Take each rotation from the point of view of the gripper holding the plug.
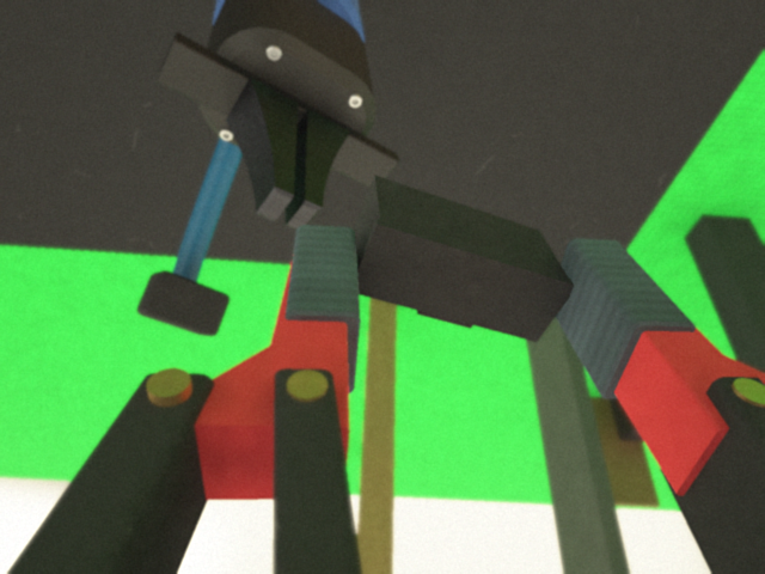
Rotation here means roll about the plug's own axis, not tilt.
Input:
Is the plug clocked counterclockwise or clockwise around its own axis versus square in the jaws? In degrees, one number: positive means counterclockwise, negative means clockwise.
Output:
-16
